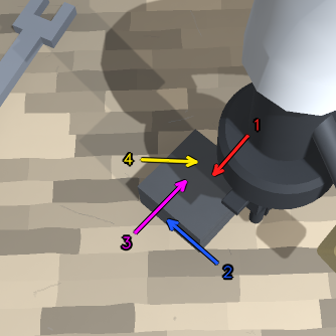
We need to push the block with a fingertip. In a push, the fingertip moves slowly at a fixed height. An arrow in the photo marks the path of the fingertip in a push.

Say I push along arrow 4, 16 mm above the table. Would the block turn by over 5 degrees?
Yes
